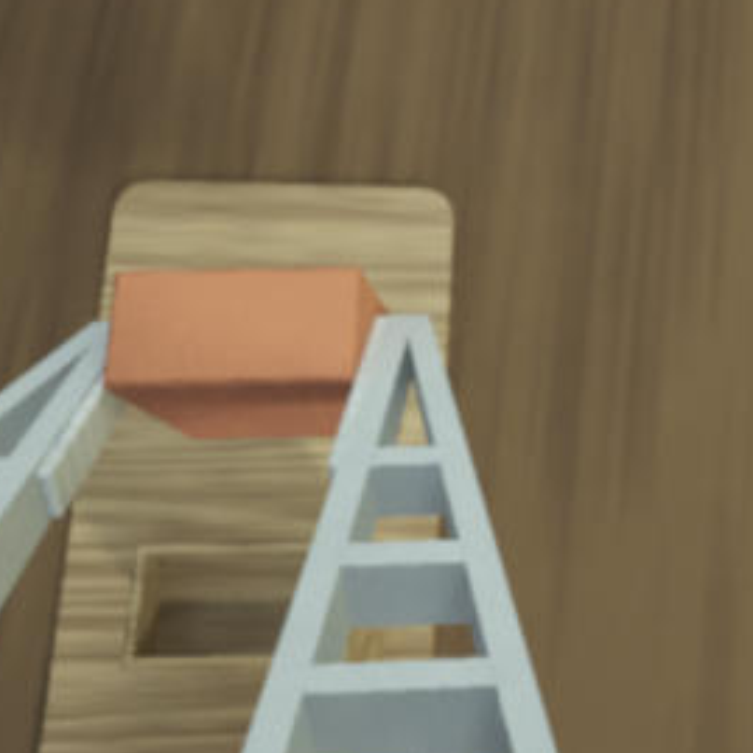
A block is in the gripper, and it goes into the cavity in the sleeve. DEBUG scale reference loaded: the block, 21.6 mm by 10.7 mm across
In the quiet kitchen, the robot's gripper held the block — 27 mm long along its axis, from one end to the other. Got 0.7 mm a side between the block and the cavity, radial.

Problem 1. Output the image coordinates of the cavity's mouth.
[240, 603]

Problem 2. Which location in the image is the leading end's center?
[302, 388]

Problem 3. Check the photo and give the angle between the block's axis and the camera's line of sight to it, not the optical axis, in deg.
18°

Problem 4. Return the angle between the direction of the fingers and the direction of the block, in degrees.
45°

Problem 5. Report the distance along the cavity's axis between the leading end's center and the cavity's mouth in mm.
Hard to tell when looking along the axis: roughly 15 to 33 mm. A look from the side would settle it.

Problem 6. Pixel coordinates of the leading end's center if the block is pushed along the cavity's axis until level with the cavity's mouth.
[334, 425]

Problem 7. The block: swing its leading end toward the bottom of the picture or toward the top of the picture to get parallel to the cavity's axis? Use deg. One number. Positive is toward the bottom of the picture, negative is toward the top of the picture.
-1

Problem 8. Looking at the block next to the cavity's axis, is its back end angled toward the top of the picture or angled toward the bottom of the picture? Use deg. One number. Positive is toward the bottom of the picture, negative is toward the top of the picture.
-1

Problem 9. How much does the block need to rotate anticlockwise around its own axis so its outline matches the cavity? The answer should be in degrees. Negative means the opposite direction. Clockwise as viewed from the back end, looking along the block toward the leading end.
-1

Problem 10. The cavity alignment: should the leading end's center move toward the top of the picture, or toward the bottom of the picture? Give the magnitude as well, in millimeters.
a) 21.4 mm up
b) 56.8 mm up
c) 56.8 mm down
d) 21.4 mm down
d

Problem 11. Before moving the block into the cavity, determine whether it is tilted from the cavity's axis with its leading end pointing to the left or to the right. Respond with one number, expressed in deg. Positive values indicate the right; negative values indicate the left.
3

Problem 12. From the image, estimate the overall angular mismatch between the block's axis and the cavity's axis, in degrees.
3°
